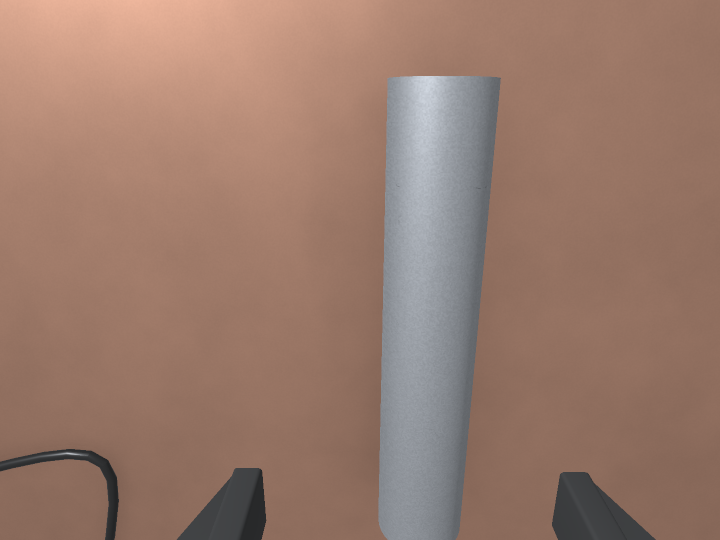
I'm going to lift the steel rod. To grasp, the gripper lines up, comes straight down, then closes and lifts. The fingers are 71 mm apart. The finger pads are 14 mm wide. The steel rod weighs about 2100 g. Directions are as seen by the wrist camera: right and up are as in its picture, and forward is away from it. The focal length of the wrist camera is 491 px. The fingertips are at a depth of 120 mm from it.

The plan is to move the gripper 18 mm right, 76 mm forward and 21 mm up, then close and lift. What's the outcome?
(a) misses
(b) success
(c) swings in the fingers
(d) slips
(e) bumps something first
d

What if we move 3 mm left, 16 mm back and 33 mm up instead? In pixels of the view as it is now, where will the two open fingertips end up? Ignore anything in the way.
(237, 375) and (571, 378)

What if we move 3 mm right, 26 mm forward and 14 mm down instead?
(291, 501) and (529, 505)
